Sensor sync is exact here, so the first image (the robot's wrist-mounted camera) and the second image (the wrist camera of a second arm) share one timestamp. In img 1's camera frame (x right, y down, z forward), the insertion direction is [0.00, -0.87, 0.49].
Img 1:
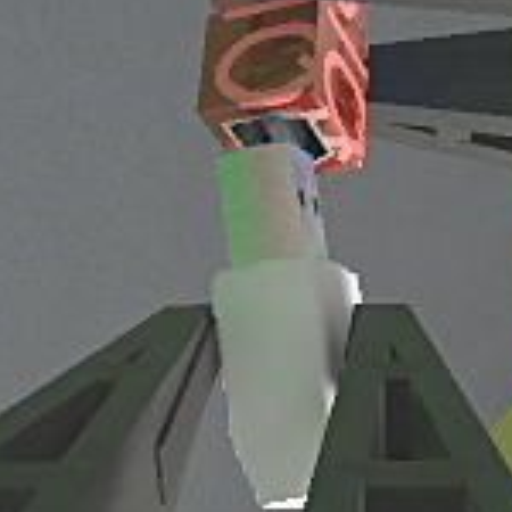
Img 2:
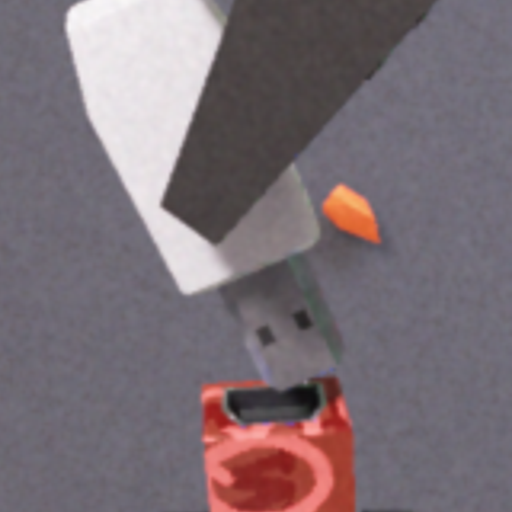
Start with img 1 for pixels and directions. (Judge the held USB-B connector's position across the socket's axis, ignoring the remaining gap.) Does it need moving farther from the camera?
Yes.

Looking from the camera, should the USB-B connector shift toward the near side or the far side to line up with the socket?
Far side
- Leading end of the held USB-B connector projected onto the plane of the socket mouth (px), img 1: [269, 124]
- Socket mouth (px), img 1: [281, 142]
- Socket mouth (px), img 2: [274, 404]

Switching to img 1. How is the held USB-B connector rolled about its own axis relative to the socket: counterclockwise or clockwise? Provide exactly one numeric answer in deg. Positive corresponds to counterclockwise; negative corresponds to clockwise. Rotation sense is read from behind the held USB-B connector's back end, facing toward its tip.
1
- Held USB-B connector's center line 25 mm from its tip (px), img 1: [304, 404]

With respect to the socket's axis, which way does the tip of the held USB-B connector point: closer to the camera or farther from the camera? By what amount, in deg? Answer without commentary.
Closer, 17°
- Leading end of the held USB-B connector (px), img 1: [266, 155]
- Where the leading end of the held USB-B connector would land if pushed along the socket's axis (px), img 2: [307, 402]
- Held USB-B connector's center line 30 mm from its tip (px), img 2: [152, 47]
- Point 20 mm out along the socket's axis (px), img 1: [268, 312]
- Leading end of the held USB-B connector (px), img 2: [305, 364]

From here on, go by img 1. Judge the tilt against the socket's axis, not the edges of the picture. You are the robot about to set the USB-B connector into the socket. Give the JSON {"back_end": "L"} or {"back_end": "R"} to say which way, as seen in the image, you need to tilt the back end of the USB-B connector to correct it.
{"back_end": "L"}
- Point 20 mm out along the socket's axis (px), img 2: [259, 188]
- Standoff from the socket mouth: 4 mm
